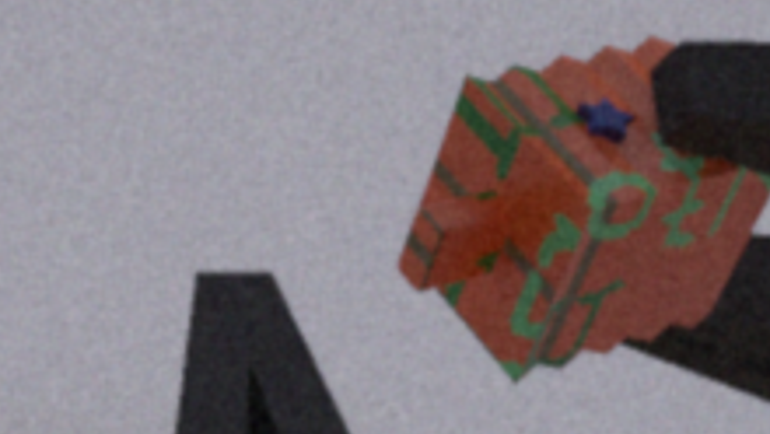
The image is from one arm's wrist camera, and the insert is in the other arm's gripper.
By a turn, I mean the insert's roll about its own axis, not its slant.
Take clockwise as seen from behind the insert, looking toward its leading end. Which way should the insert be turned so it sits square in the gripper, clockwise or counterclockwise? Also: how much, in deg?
Counterclockwise, 19°
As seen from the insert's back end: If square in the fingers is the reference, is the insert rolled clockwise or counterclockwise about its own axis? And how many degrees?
Clockwise, 19°
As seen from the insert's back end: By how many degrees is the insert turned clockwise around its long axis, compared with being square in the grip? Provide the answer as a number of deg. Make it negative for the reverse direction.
19
